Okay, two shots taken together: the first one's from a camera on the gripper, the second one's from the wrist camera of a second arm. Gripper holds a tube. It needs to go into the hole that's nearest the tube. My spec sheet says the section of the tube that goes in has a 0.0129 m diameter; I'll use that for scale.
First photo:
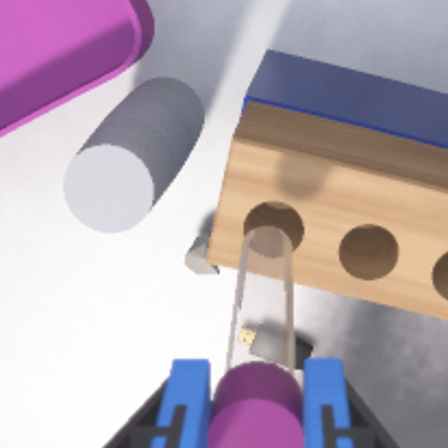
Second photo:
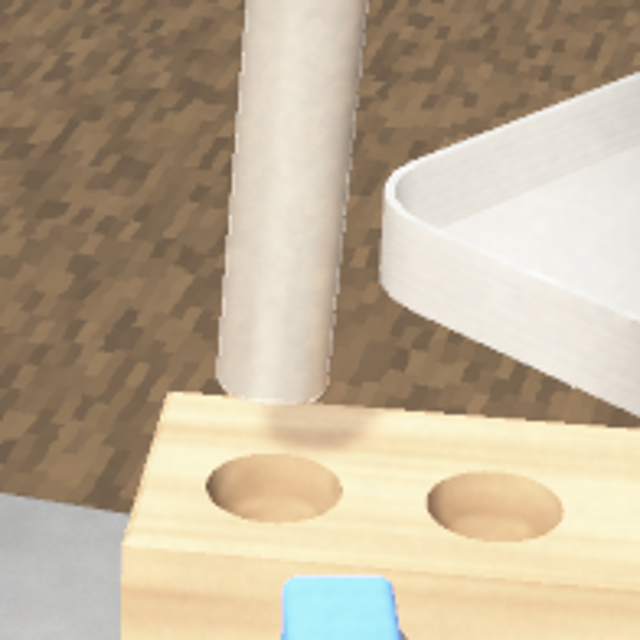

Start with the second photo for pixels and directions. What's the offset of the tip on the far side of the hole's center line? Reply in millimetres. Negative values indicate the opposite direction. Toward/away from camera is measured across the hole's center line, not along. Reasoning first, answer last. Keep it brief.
The second photo: tip at (271, 386), hole at (274, 487)
The first photo: tip at (266, 248), hole at (273, 230)
Let g be the gap along the axis, d the offset away from the second photo's camera, and s the offset to the right in the second photo
s ≈ -0.8 mm
In the second photo it looks 11.7 mm out along the axis: 0.86 g + 0.51 d = 11.7
In the first photo it looks 5.0 mm out along the axis: 0.35 g - 0.94 d - 0.04 s = 5.0
Solving: g = 13.7 mm, d = -0.2 mm
=> -0.2

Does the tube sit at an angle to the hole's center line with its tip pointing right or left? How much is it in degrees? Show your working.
Tip at (271, 386)
30 mm back along its center line: (294, 140)
If it were straight, that would be at (280, 144)
The difference has a component of 13.1 px right
At about 9.14 px/mm, that's 13.1 / 9.14 = 1.4 mm
Its back end leans asin(1.4 / 30) = 3° that way, so its tip points left
=> 3 degrees left

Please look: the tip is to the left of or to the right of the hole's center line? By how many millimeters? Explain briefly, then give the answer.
Tip at (271, 386), hole at (274, 487)
Gap along the axis ≈ 13.7 mm
Pushed straight in, it lands at (267, 487)
Its miss has a component of 6.7 px left
Scale that way ≈ 8.44 px/mm
Offset = 6.7 / 8.44 = 0.8 mm
=> 0.8 mm left

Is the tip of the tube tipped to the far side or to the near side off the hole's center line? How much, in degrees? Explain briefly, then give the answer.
If it were straight, the tube would be seen about 61° from end-on
It's seen about 64° from end-on
Its back end leans 64 - 61 = 3° to the far side, so its tip points to the near side
=> 3 degrees to the near side
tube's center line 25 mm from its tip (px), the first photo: (264, 285)
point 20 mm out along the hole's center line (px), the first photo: (268, 258)
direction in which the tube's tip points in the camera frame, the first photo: [0.00, -0.45, 0.90]
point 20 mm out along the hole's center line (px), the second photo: (280, 337)
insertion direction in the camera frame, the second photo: [-0.02, 0.84, 0.55]
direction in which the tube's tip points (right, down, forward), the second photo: [-0.07, 0.86, 0.51]
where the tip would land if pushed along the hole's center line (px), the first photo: (270, 230)

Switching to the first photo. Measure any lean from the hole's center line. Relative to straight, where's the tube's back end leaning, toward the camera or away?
It's leaning toward the camera.

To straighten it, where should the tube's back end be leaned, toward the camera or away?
It should be leaned away from the camera.

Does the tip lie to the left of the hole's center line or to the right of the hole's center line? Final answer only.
left

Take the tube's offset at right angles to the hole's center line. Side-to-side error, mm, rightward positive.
-0.8 mm

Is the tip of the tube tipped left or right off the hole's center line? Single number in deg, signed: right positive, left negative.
-3
